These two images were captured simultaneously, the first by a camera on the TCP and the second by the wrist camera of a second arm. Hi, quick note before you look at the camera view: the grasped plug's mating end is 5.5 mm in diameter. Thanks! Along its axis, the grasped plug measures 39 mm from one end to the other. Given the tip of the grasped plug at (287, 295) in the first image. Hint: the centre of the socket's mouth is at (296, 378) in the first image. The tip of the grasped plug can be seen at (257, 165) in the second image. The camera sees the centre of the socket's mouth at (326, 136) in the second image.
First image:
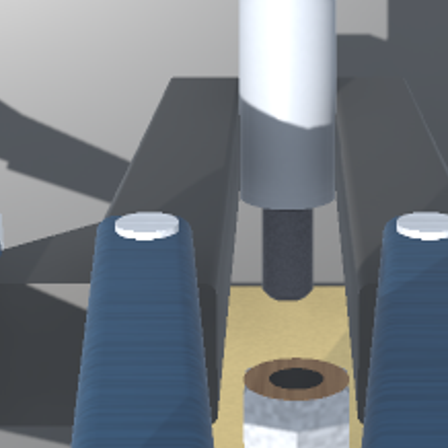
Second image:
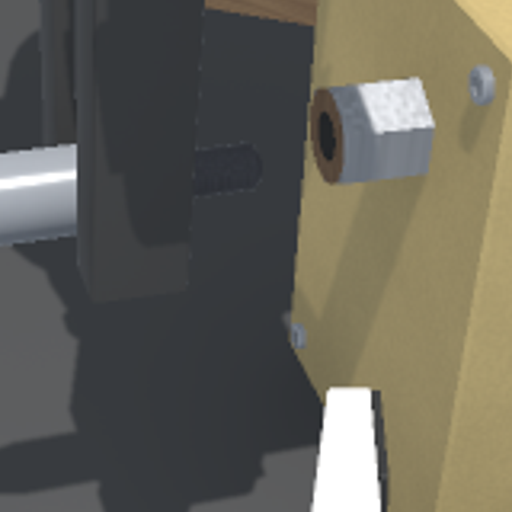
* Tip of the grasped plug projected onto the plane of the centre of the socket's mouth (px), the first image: (287, 370)
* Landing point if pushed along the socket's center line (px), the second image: (328, 156)
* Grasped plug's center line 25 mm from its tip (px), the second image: (43, 194)

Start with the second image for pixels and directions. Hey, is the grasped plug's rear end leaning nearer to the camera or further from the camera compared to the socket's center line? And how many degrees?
0°

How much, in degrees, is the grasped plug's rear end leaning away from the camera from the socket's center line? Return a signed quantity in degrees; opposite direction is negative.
0

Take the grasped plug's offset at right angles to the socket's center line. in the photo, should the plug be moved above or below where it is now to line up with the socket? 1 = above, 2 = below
1

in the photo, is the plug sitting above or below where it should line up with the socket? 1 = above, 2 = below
2
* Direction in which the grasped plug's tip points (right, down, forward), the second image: [0.94, -0.16, 0.29]
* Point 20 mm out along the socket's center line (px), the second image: (160, 156)
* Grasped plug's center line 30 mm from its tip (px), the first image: (287, 18)
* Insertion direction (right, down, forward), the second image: [0.94, -0.15, 0.29]

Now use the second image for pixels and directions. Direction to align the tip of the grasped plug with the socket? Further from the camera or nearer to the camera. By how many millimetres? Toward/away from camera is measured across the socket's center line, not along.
Nearer, 0.4 mm
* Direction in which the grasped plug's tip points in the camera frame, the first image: [0.00, 0.97, 0.23]
